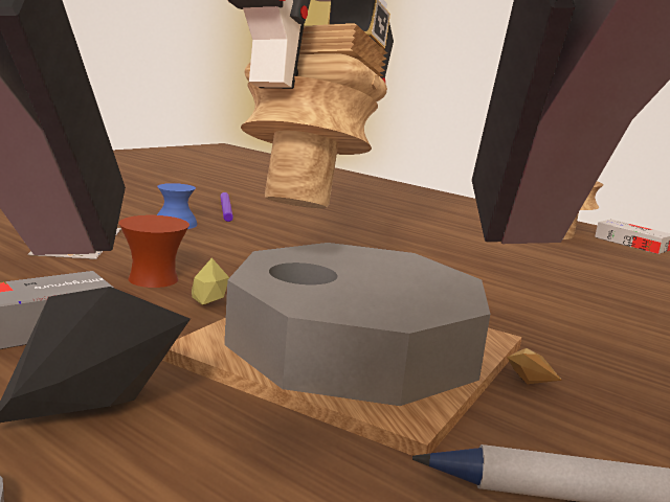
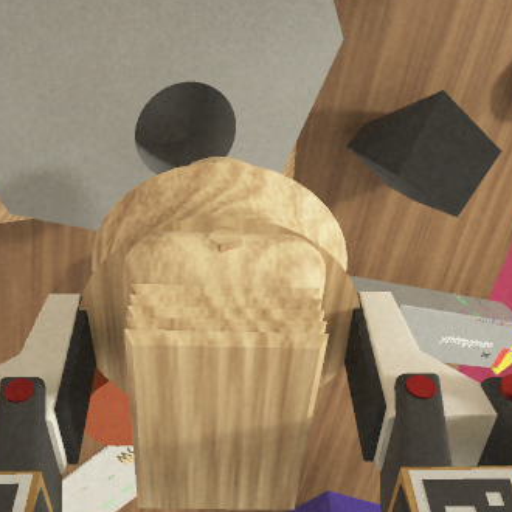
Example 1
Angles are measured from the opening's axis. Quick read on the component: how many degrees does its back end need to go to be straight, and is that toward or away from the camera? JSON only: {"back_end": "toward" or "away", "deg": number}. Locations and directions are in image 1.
{"back_end": "toward", "deg": 18}

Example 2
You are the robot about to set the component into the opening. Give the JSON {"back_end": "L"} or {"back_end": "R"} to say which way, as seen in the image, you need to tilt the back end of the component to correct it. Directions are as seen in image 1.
{"back_end": "L"}

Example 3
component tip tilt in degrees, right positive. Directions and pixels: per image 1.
-4

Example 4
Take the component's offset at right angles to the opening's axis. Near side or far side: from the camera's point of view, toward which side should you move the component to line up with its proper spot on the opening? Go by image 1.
Near side

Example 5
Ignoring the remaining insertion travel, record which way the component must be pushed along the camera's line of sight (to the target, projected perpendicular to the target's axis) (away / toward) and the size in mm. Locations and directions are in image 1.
Toward, 3.2 mm

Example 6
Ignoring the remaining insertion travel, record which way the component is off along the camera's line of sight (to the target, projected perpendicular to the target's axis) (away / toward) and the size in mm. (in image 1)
Away, 3.2 mm

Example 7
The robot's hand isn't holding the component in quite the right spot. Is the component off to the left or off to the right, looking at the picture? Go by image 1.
It's off to the left.

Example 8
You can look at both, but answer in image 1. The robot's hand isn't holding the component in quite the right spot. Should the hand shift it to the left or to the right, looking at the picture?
It should shift it to the right.
